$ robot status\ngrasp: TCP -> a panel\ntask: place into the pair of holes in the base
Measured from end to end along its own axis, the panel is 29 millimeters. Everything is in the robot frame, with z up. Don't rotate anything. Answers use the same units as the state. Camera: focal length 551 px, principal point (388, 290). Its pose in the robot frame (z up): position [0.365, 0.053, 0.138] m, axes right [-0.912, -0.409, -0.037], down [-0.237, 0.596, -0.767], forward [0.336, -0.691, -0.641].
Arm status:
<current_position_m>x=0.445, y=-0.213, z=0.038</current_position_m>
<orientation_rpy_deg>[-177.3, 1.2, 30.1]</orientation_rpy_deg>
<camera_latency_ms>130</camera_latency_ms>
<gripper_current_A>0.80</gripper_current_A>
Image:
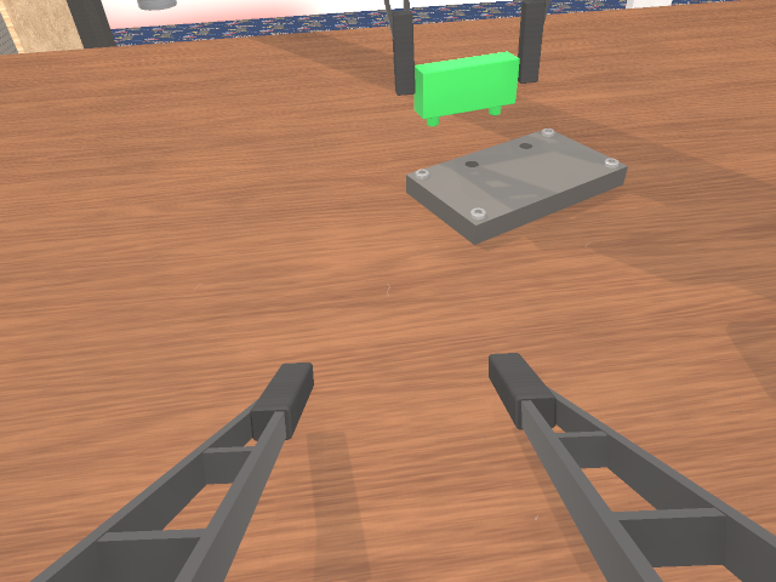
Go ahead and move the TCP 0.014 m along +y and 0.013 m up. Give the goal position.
x=0.445, y=-0.199, z=0.051
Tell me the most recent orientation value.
[-177.3, 1.2, 30.1]
